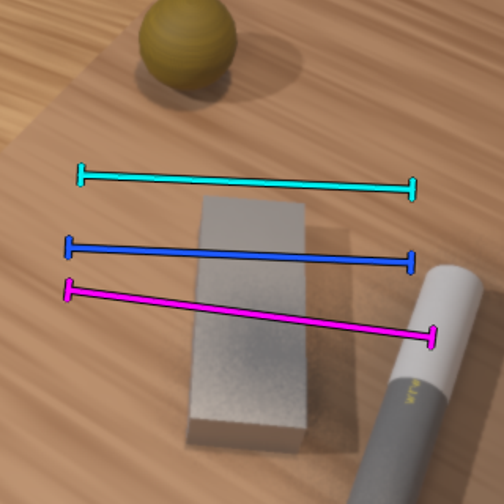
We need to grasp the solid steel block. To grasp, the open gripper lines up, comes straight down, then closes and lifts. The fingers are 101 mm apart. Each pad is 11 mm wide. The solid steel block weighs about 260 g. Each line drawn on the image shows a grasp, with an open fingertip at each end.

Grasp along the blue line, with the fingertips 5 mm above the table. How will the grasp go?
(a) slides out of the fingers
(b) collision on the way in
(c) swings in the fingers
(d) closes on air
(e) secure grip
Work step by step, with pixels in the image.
Open fingertips: [68, 247] and [411, 262]
Way in: clear.
The fingers overlap it by 10 mm from their tips.
Width at the pads: 29 mm
Once gripped, the pads press on it head-on.
Weight: about 260 g
Center of mass: [248, 318], 24 mm horizontally from the middle of where it's gripped
The pads can hold that.
Answer: e
